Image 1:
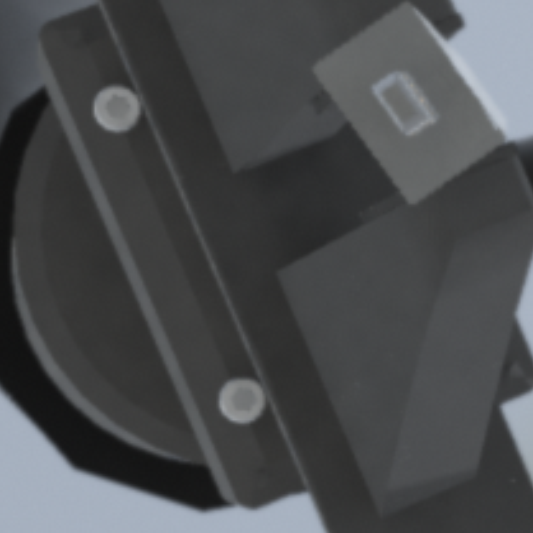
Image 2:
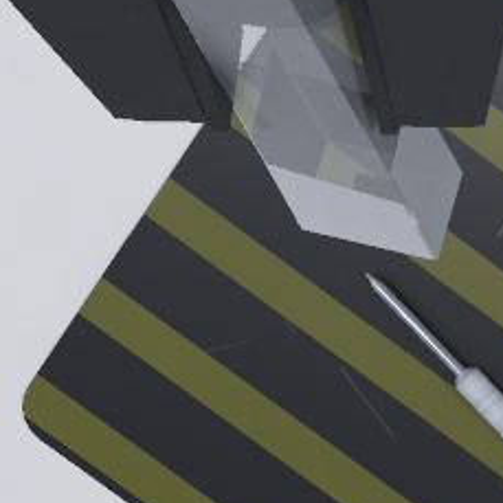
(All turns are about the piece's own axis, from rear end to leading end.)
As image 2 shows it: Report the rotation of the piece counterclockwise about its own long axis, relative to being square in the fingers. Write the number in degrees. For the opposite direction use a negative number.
-13.0

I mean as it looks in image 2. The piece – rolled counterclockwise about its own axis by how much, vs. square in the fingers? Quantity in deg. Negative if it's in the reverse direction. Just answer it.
-13.0

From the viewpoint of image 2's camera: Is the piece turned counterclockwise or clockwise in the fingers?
Clockwise

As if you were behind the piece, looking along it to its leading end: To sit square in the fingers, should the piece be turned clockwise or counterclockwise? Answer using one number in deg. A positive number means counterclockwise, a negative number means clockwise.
+13.0
